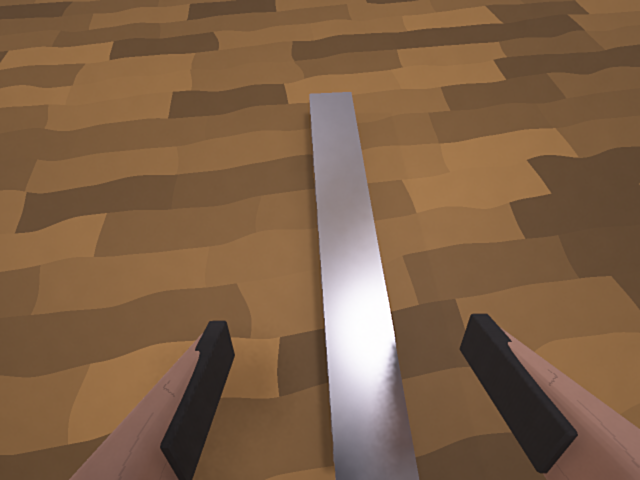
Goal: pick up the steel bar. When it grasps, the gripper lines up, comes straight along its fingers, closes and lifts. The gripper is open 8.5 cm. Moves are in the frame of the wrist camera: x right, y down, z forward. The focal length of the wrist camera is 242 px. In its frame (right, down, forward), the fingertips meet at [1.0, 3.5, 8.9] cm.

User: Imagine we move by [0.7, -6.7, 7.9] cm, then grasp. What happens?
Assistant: The fingers miss it, and close on air.
